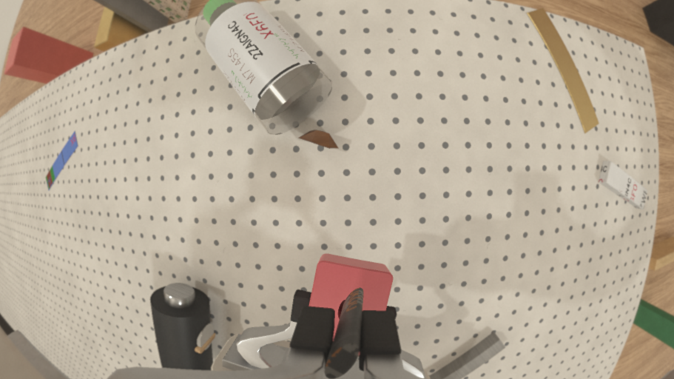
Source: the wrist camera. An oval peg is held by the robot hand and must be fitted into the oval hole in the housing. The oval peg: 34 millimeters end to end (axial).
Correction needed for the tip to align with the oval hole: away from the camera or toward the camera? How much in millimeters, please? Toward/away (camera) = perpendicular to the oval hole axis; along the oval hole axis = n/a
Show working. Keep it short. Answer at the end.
Tip at (353, 300), oval hole at (344, 310)
Gap along the axis ≈ 24.0 mm
Pushed straight in, it lands at (351, 279)
Its miss has a component of 31.4 px toward the camera
Scale that way ≈ 2.46 px/mm
Offset = 31.4 / 2.46 = 12.8 mm
Answer: Away, 12.8 mm
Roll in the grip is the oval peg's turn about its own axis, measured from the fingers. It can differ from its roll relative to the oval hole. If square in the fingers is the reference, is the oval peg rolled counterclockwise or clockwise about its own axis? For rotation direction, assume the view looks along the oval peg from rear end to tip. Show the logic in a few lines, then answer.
Across its tip, its midline runs from (347, 296) to (359, 303)
Square in the fingers, that would run from (346, 299) to (360, 300)
So it's rolled about 29° clockwise
Answer: Clockwise
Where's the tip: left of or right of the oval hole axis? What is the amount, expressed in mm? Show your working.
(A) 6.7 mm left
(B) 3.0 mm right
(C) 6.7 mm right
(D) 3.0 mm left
Tip at (353, 300), oval hole at (344, 310)
Gap along the axis ≈ 24.0 mm
Pushed straight in, it lands at (351, 279)
Its miss has a component of 8.1 px right
Scale that way ≈ 2.67 px/mm
Offset = 8.1 / 2.67 = 3.0 mm
Answer: B
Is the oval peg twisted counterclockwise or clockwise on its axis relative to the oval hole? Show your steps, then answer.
Across its tip, its midline runs from (347, 296) to (359, 303)
Matched to the oval hole, that would run from (346, 298) to (360, 301)
So it's rolled about 21° clockwise
Answer: Clockwise
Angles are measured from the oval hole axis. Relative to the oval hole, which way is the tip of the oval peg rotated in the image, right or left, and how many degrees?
Right, 5 degrees
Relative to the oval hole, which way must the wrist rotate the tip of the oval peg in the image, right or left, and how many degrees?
Left, 5 degrees
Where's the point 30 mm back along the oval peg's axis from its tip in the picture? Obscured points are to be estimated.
(343, 350)
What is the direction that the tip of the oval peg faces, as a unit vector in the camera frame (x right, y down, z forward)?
[0.08, 0.11, 0.99]
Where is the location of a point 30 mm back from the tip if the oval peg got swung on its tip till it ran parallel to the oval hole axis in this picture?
(358, 352)
